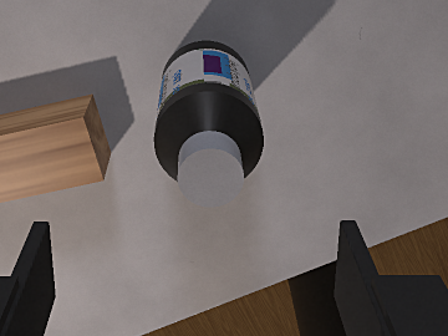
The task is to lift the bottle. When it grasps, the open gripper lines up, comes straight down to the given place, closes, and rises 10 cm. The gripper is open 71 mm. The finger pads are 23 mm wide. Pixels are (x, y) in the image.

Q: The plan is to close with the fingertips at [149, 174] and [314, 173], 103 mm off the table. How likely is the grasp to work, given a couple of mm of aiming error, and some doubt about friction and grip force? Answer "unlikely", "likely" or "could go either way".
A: likely
